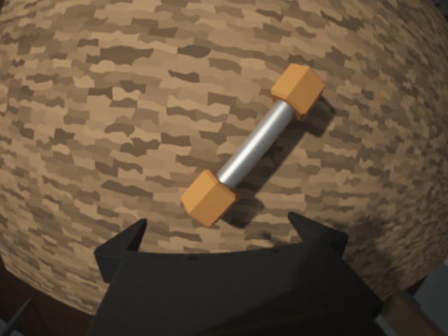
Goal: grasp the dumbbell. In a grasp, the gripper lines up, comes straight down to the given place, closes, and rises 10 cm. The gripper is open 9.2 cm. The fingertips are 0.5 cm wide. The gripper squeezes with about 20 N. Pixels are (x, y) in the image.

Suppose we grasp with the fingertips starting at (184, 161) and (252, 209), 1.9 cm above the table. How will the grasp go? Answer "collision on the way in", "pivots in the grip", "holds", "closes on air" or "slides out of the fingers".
pivots in the grip
